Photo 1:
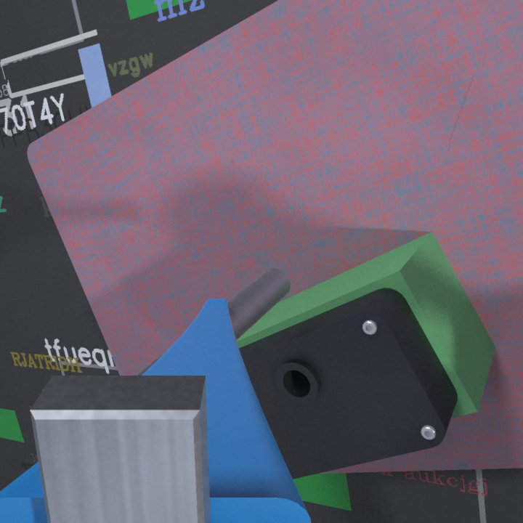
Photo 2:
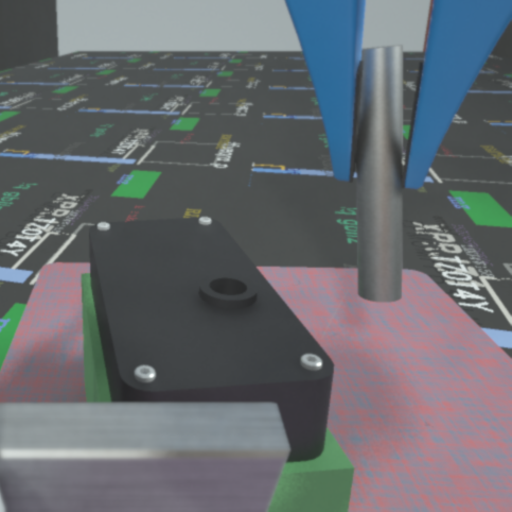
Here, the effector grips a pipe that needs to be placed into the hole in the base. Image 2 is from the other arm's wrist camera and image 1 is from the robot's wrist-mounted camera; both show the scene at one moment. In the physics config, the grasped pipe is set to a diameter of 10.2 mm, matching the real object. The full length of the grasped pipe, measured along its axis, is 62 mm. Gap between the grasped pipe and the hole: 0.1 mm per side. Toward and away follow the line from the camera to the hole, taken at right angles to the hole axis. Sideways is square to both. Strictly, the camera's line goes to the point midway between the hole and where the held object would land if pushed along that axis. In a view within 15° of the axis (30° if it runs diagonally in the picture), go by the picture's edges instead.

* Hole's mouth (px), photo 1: (296, 383)
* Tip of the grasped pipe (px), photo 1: (276, 282)
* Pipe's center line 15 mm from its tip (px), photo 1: (251, 303)
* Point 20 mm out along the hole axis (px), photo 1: (270, 414)
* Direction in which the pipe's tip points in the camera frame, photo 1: [0.53, -0.40, 0.75]
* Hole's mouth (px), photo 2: (228, 286)
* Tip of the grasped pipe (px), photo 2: (379, 294)
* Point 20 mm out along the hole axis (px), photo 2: (231, 219)
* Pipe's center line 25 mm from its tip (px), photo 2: (379, 200)
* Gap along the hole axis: 3.3 mm
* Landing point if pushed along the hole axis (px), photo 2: (377, 306)
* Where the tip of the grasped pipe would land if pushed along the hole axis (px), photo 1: (281, 279)
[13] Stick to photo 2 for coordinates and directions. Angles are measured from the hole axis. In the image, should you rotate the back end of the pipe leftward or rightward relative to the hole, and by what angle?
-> Rightward, 7°
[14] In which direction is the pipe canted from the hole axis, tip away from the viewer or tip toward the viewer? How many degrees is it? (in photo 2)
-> 5° toward
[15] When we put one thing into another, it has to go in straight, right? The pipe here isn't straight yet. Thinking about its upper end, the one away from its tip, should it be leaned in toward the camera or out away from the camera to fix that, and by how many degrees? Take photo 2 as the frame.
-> In toward the camera, 5 degrees.
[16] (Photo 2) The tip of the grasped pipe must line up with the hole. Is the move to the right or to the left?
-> Left
